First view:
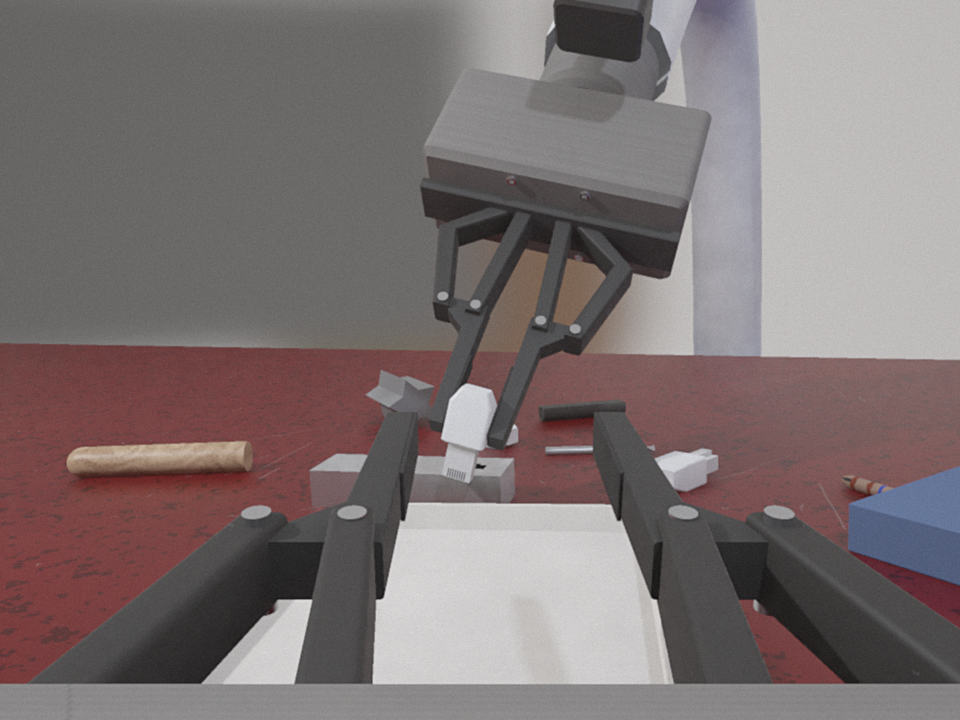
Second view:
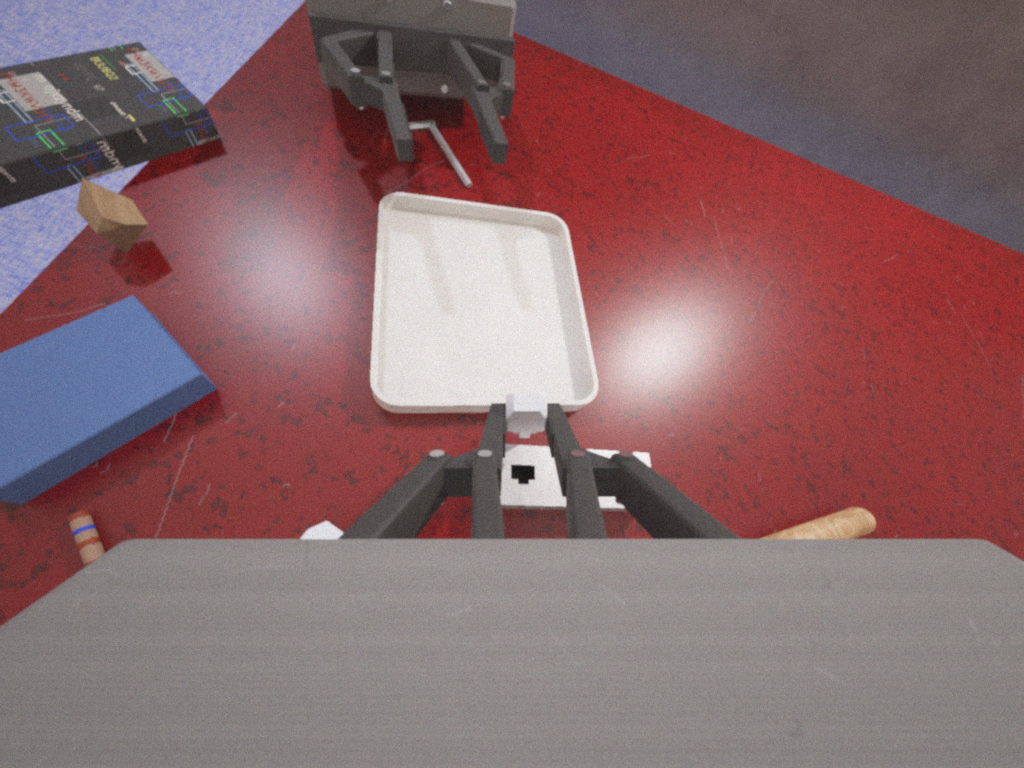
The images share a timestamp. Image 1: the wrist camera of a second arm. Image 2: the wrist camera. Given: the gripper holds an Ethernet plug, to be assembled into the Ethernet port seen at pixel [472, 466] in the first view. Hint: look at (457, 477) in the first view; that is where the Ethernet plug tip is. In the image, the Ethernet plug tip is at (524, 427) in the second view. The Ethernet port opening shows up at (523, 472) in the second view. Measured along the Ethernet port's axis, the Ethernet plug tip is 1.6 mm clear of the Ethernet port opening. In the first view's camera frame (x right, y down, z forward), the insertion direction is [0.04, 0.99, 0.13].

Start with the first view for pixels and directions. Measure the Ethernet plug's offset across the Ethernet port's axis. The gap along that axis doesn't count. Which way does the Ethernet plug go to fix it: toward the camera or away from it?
Away from the camera, 21.0 mm.
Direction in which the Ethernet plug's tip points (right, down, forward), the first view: [-0.21, 0.96, 0.17]
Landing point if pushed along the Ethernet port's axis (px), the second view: (523, 428)
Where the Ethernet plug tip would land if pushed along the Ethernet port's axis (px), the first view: (457, 481)
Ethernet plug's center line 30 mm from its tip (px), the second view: (526, 407)
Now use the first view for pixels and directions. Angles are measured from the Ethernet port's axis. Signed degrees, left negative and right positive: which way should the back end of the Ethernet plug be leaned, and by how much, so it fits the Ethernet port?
-15°
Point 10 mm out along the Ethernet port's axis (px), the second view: (529, 468)
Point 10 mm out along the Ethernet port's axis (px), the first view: (471, 444)
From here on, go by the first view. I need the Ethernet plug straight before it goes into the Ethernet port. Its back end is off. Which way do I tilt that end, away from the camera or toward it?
Away from the camera.
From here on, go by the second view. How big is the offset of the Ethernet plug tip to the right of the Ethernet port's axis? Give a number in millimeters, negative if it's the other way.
0.4
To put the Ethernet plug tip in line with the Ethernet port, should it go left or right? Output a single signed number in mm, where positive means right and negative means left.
-0.4
